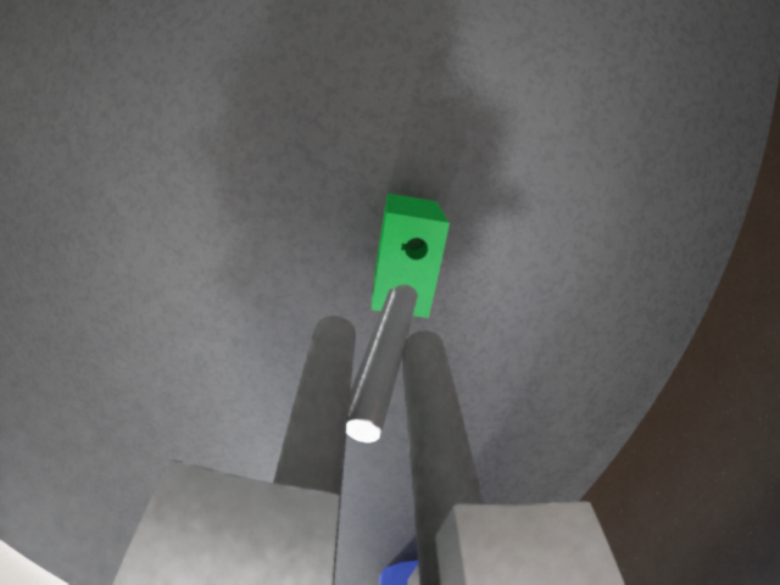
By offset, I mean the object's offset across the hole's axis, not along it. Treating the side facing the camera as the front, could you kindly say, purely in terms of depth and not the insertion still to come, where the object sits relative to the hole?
Behind it
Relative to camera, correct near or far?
Near
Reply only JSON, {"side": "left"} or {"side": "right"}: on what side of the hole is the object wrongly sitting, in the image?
{"side": "left"}
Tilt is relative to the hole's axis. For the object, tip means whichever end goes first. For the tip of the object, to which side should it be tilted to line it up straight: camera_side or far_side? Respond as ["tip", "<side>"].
["tip", "far_side"]
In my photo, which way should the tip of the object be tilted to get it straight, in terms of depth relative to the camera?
Away from the camera
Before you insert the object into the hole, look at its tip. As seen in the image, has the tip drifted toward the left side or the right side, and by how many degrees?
The right side, 13 degrees
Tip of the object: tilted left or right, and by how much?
Right by 13°
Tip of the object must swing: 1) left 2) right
1
